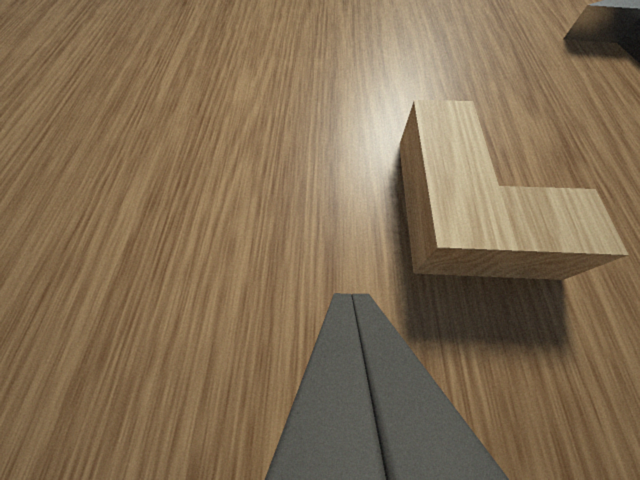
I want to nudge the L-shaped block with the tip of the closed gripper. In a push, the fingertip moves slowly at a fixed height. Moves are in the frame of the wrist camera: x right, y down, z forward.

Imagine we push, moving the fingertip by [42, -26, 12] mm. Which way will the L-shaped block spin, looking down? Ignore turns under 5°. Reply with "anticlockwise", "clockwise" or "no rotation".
anticlockwise

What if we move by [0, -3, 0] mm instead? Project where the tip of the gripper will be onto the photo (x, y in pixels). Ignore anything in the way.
[350, 293]
